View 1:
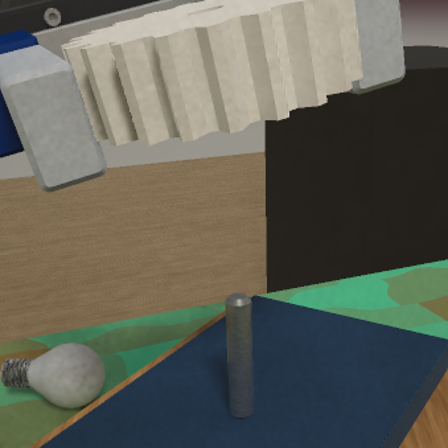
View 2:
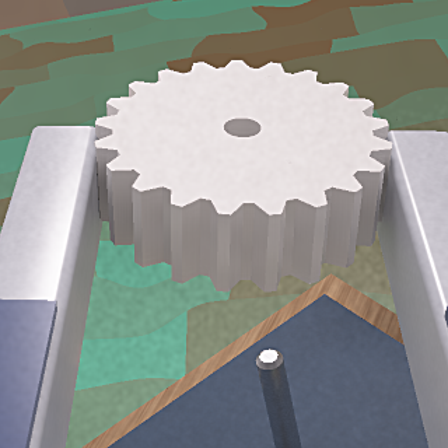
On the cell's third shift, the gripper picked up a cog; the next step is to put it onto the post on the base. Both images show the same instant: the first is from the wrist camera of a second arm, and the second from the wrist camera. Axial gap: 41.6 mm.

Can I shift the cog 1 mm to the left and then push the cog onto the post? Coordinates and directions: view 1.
No. That move goes the wrong way. Swing the cog's rear end 11° to the right and 4° further from the camera, pivoting on its lower end. Shift the cog 1 mm to the right. Then push it straight on.
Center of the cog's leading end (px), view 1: [225, 98]
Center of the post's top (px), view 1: [238, 296]
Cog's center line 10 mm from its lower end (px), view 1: [213, 43]
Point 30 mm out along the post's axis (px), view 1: [233, 159]
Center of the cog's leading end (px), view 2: [239, 199]
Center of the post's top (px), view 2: [268, 356]
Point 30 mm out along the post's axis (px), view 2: [244, 245]
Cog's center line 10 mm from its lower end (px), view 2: [241, 154]
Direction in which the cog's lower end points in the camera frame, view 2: [-0.01, 0.85, 0.52]
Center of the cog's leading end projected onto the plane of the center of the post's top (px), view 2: [273, 358]
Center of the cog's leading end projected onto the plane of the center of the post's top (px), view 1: [232, 295]
